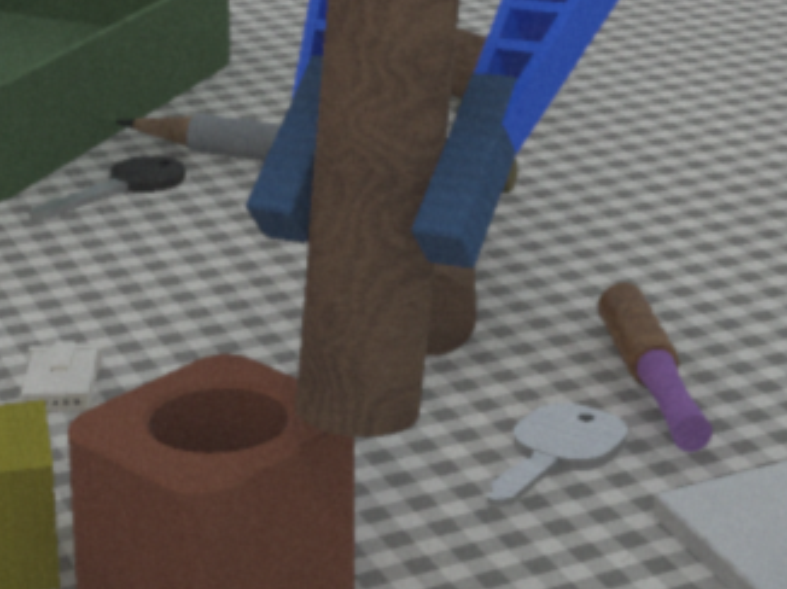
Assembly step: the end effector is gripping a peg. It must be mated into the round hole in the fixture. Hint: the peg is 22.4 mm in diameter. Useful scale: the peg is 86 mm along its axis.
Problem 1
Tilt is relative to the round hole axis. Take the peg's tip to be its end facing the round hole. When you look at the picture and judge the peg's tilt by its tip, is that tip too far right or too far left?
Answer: The tip is too far left.

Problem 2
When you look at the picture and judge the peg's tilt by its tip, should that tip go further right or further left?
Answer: The tip should go further right.

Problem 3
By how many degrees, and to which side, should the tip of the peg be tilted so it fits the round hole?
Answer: 5° to the right

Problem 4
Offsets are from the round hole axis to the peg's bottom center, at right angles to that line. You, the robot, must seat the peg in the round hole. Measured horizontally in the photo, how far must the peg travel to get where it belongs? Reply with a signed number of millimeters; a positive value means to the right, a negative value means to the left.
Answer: -25 mm

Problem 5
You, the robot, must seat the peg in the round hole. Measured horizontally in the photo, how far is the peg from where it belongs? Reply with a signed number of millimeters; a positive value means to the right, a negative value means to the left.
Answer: +25 mm

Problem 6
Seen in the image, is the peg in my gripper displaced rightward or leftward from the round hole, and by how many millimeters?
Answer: Rightward, 25 mm

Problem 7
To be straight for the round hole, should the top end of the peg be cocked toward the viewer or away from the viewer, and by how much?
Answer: Toward the viewer, 3°

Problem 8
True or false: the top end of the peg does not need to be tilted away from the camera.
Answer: True

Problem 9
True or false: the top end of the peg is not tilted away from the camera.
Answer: False

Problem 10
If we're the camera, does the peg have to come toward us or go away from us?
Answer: away from us
